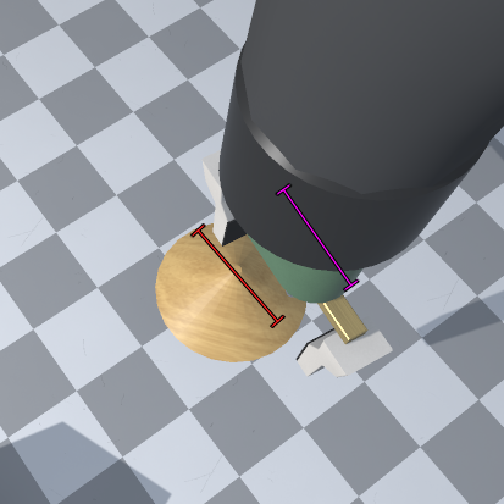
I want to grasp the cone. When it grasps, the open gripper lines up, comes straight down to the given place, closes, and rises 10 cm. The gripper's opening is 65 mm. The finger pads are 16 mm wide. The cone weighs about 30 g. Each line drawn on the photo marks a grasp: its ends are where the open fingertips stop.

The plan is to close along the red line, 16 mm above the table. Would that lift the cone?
No.
